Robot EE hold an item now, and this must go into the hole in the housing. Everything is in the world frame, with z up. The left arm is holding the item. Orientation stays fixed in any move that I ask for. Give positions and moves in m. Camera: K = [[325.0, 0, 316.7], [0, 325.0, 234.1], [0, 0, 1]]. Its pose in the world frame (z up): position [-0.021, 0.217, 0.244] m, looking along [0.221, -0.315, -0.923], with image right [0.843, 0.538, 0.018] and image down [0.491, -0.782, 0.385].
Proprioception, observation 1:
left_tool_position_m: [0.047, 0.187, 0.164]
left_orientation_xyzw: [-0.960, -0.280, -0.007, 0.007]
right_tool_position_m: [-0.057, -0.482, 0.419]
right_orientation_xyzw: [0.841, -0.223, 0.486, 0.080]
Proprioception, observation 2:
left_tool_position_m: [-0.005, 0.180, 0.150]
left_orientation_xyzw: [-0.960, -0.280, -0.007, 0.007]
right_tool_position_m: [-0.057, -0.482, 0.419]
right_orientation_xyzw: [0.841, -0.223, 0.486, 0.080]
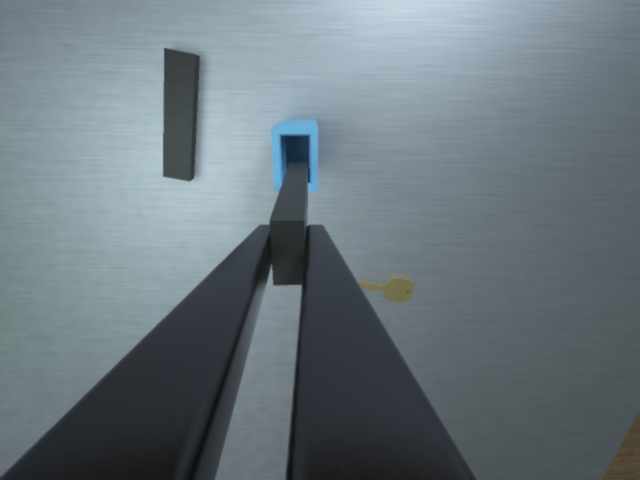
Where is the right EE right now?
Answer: [-0.057, -0.482, 0.419]
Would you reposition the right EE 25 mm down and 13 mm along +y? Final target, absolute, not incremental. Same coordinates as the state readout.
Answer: [-0.057, -0.469, 0.394]
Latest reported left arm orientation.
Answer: [-0.960, -0.280, -0.007, 0.007]
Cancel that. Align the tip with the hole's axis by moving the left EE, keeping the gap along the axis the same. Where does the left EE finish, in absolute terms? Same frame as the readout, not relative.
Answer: [-0.011, 0.185, 0.150]
